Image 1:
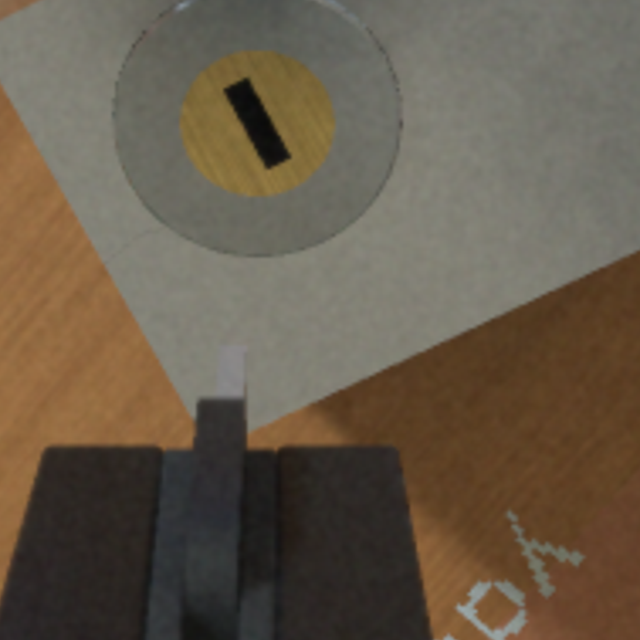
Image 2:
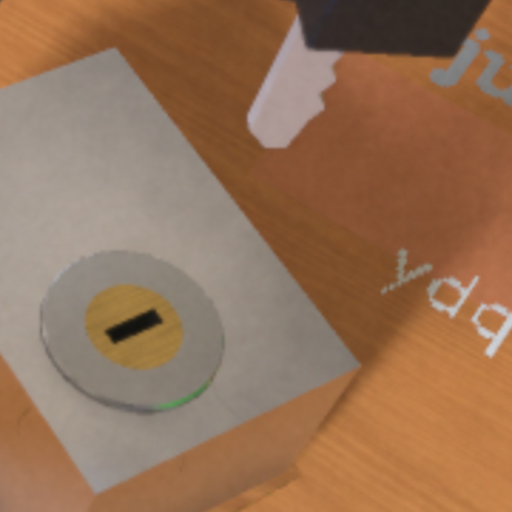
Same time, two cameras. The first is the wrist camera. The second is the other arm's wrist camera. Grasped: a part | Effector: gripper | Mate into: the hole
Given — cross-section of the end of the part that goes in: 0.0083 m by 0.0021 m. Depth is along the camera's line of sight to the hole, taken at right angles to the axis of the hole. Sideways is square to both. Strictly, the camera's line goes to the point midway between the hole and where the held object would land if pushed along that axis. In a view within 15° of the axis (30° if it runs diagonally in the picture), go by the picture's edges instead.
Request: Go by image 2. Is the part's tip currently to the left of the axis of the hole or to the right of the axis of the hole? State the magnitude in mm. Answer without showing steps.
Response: 6 mm right

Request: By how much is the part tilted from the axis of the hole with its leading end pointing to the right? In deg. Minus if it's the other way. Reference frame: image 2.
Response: -1

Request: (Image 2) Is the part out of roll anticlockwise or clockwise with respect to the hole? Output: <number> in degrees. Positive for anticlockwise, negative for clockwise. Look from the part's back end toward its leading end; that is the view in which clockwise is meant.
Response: -27
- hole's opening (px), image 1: [257, 123]
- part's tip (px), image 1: [234, 379]
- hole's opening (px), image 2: [134, 326]
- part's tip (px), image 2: [273, 141]
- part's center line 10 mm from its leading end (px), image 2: [302, 86]
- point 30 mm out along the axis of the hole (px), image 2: [193, 199]
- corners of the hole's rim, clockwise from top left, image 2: [103, 330], [153, 308], [164, 322], [113, 344]
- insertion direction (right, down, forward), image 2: [-0.16, 0.50, 0.85]
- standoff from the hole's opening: 44 mm
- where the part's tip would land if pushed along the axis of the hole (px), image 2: [174, 334]
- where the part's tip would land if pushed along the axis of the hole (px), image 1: [244, 182]
